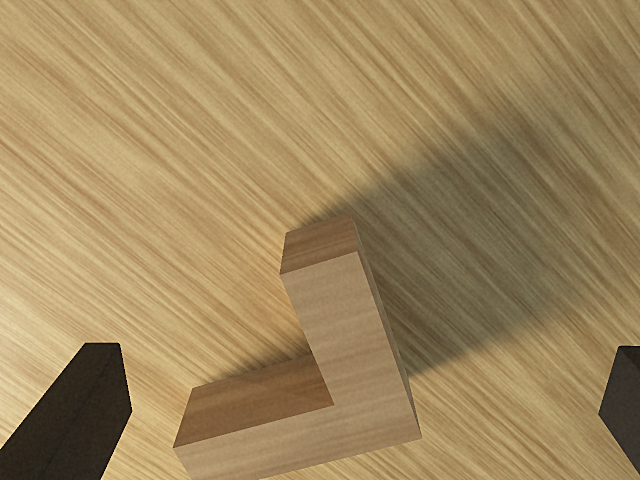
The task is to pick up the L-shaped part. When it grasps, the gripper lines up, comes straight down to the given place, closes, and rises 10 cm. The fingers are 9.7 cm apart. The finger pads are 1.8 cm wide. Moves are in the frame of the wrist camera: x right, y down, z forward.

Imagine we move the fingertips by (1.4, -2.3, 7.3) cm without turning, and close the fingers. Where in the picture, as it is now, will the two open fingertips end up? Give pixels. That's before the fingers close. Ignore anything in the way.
(247, 255) and (530, 257)

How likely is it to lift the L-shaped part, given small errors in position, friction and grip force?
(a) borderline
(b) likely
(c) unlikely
b

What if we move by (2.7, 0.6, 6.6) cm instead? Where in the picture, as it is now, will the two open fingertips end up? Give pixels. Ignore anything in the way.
(283, 342) and (578, 344)
